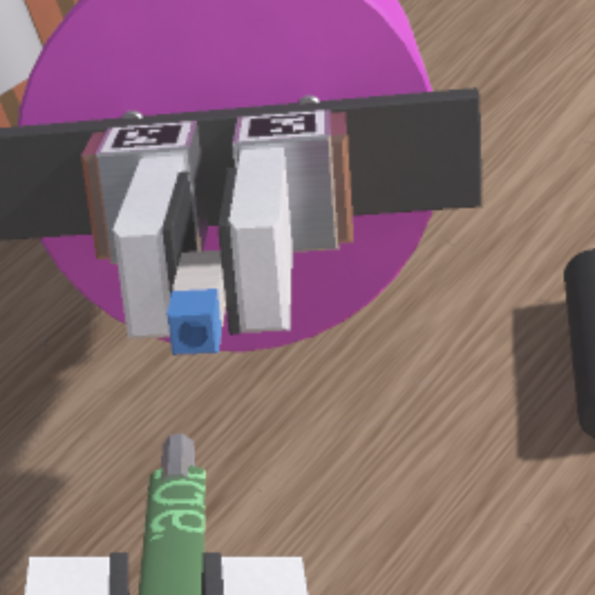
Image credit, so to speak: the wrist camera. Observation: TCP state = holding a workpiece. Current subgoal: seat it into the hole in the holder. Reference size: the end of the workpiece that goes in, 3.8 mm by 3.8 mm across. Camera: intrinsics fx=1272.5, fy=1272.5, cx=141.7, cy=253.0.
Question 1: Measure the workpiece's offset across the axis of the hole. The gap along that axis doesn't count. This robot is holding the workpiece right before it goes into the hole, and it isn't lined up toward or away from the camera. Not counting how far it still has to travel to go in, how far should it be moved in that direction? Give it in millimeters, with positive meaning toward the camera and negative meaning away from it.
+4 mm

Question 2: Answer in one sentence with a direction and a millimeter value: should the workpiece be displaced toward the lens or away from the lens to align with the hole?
It should be displaced 4 mm toward the lens.

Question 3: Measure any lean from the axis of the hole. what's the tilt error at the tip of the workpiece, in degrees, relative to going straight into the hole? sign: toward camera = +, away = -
-3°

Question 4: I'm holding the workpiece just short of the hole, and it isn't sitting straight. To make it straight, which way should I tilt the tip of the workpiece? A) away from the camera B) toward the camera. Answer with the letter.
B
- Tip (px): (178, 447)
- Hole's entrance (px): (192, 334)
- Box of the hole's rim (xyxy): [177, 320, 207, 347]
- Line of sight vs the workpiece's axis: 29°
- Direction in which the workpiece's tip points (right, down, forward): [0.05, -0.34, 0.94]
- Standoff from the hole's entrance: 24 mm
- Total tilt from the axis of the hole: 4°
